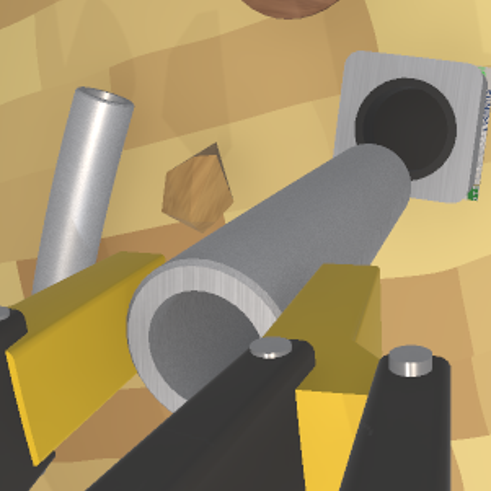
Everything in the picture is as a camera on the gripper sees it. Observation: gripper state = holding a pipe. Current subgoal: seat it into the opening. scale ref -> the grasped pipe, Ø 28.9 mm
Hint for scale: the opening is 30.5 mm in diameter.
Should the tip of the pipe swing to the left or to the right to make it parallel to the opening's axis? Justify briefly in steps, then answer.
Tip at (369, 186)
50 mm back along its center line: (334, 220)
If it were straight, that would be at (327, 203)
The difference has a component of 6.3 px to the right
At about 3.57 px/mm, that's 6.3 / 3.57 = 1.8 mm
Its tail end leans asin(1.8 / 50) = 2° that way, so its tip points to the left
Answer: right

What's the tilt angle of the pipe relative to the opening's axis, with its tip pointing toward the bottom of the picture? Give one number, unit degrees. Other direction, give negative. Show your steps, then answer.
Tip at (369, 186)
50 mm back along its center line: (334, 220)
If it were straight, that would be at (327, 203)
The difference has a component of 17.0 px toward the bottom of the picture
At about 3.72 px/mm, that's 17.0 / 3.72 = 4.6 mm
Its tail end leans asin(4.6 / 50) = 5° that way, so its tip points toward the top of the picture
Answer: -5

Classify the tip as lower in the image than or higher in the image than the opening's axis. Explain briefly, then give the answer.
Tip at (369, 186), opening at (404, 129)
Gap along the axis ≈ 13.0 mm
Pushed straight in, it lands at (377, 182)
Its miss has a component of 53.2 px toward the bottom of the picture
Scale that way ≈ 2.82 px/mm
Offset = 53.2 / 2.82 = 18.9 mm
Answer: lower
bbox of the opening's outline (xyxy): [362, 86, 447, 172]
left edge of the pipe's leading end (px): (327, 186)
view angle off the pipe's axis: 15 degrees
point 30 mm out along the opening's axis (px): (388, 130)
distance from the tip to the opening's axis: 21.5 mm
